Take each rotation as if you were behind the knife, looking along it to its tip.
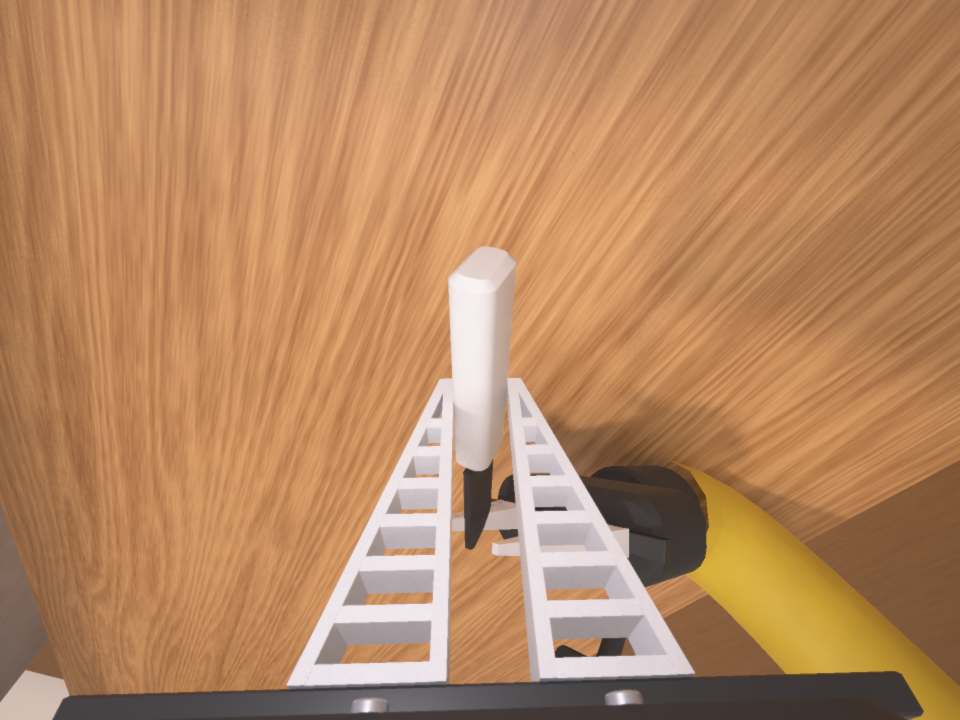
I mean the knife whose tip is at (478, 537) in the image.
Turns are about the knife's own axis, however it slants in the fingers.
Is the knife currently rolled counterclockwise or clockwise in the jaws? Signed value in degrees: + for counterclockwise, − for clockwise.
-26
